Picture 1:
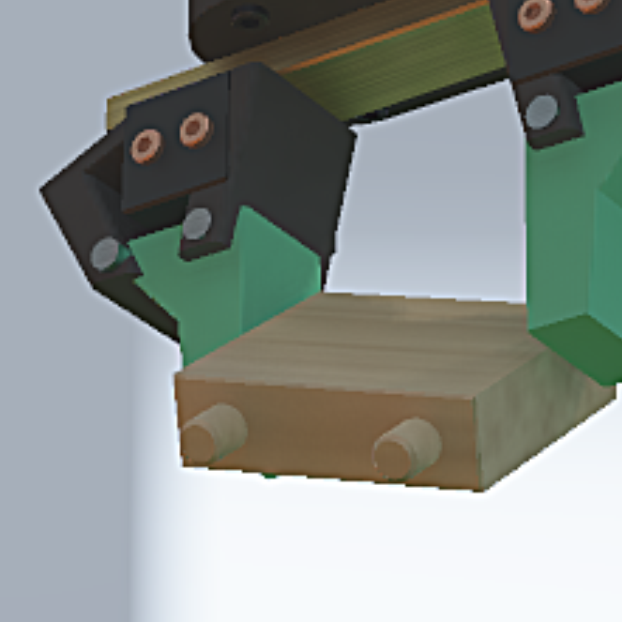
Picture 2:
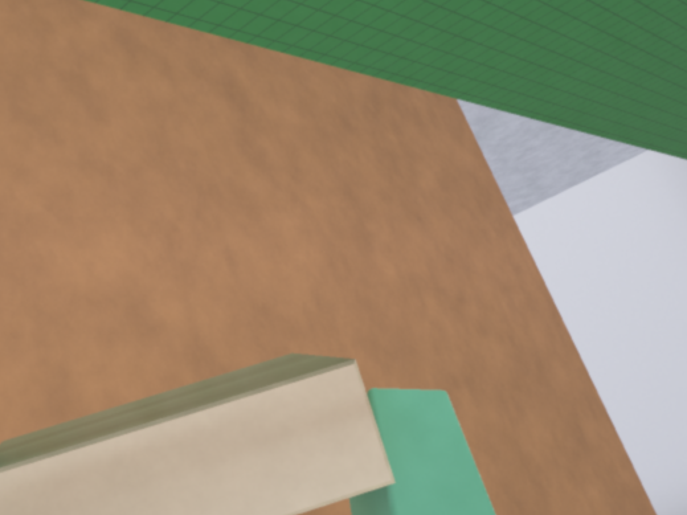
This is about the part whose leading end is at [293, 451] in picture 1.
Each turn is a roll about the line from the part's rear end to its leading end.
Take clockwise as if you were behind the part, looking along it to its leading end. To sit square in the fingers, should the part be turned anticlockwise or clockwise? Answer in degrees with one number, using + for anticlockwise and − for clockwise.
-18

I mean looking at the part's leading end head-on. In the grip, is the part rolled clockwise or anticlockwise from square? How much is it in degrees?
18 degrees clockwise

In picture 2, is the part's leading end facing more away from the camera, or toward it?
away
